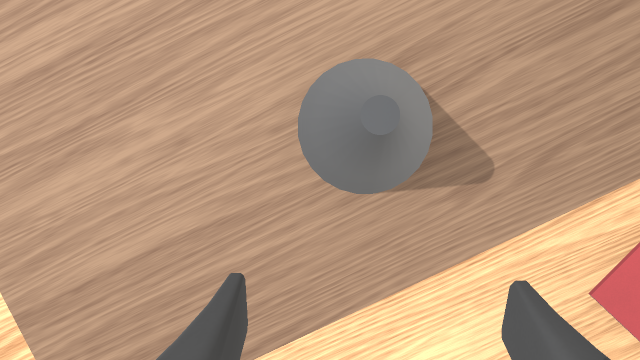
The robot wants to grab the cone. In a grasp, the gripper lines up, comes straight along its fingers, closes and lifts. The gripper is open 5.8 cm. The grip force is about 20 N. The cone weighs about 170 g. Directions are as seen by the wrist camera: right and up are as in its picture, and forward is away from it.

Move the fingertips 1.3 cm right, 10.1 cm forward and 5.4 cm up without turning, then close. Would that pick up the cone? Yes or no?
Yes

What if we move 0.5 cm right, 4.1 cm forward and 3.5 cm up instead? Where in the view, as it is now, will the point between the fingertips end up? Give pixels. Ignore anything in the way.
[376, 157]

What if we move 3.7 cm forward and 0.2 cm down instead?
[361, 281]

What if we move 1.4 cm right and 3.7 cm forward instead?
[408, 274]

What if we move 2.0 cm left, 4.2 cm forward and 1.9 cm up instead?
[296, 209]

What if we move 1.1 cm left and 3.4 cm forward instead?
[326, 275]

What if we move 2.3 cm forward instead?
[365, 283]

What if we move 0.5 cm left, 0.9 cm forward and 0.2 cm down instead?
[349, 303]

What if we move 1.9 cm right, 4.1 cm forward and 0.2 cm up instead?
[423, 263]
